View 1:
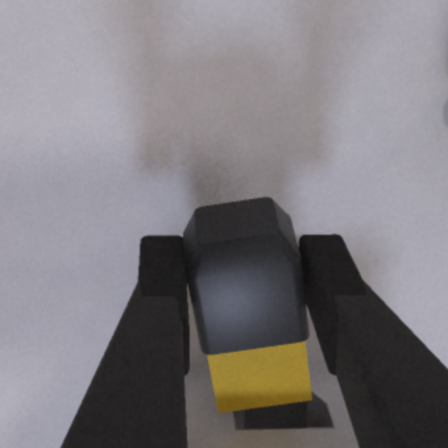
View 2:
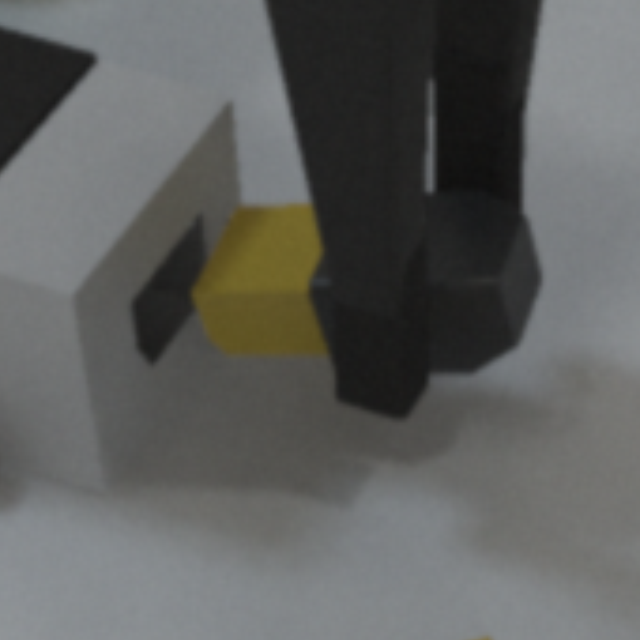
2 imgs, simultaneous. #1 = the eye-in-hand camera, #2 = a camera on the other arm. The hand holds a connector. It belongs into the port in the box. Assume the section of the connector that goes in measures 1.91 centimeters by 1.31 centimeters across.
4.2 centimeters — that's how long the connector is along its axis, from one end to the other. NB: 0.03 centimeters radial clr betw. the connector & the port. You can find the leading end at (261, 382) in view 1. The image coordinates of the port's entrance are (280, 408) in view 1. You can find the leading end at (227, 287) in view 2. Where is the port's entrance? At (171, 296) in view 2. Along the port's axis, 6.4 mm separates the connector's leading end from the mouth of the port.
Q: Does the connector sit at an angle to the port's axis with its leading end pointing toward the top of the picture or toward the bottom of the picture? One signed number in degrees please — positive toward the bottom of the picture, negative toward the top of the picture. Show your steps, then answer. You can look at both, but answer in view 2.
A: Leading end at (227, 287)
30 mm back along its center line: (433, 282)
If it were straight, that would be at (428, 348)
The difference has a component of 64.6 px toward the top of the picture
At about 7.59 px/mm, that's 64.6 / 7.59 = 8.5 mm
Its tail end leans asin(8.5 / 30) = 16° that way, so its leading end points toward the bottom of the picture
Answer: 16
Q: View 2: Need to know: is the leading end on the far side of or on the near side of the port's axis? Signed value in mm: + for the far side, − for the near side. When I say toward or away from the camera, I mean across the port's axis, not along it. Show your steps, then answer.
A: View 2: leading end at (227, 287), port at (171, 296)
View 1: leading end at (261, 382), port at (280, 408)
Let g be the gap along the axis, d the offset away from view 2's camera, and s the offset downward in view 2
s ≈ -3.3 mm
In view 2 it looks 6.9 mm out along the axis: 0.91 g + 0.41 d = 6.9
In view 1 it looks -4.1 mm across the axis (right is positive): -0.8 d + 0.6 s = -4.1
Solving: g = 6.4 mm, d = 2.6 mm
Answer: 2.6
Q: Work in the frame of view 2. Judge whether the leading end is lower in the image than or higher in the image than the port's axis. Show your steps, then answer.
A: Leading end at (227, 287), port at (171, 296)
Gap along the axis ≈ 6.4 mm
Pushed straight in, it lands at (185, 275)
Its miss has a component of 24.2 px toward the top of the picture
Scale that way ≈ 7.37 px/mm
Offset = 24.2 / 7.37 = 3.3 mm
Answer: higher
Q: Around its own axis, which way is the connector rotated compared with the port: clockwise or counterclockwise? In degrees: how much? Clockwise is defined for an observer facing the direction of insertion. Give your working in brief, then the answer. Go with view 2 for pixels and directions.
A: Across its leading end, its midline runs from (213, 248) to (241, 325)
Matched to the port, that would run from (212, 249) to (241, 325)
So it's rolled about 1° clockwise
Answer: 1° clockwise
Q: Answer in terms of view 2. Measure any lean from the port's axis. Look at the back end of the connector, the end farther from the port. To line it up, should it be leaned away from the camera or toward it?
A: Away
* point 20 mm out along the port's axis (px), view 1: (283, 321)
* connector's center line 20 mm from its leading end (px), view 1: (250, 309)
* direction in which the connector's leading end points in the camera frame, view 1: [0.16, 0.87, 0.46]
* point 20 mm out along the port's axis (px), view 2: (304, 336)
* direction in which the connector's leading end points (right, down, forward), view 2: [-0.95, -0.03, 0.32]
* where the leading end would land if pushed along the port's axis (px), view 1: (260, 409)
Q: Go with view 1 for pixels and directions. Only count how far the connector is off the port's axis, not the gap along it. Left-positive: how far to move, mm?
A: -4.1 mm
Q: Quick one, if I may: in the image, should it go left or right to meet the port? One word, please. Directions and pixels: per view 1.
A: right
